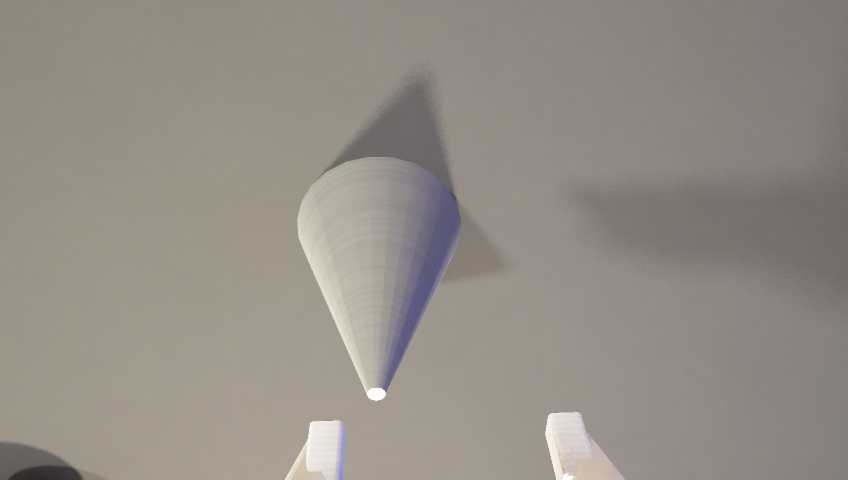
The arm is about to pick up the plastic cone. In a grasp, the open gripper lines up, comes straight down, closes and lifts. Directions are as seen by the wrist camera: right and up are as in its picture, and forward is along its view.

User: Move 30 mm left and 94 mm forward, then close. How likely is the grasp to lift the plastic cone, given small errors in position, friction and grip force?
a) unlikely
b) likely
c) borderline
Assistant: b
